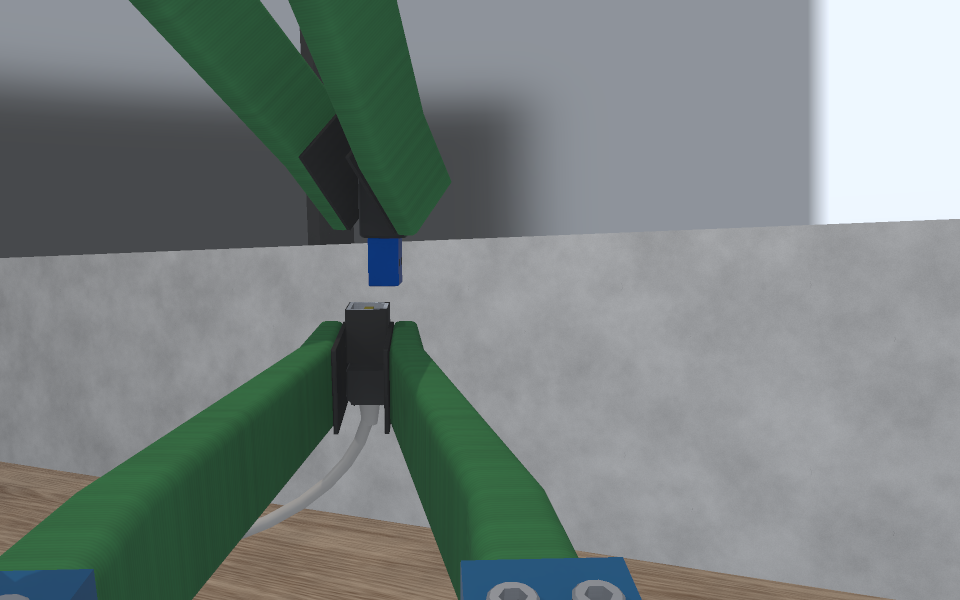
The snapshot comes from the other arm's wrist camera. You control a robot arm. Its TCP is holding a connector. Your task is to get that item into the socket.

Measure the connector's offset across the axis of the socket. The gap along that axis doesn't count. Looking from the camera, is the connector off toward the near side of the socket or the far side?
Far side
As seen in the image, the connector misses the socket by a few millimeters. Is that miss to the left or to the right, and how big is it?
To the right, 4 mm
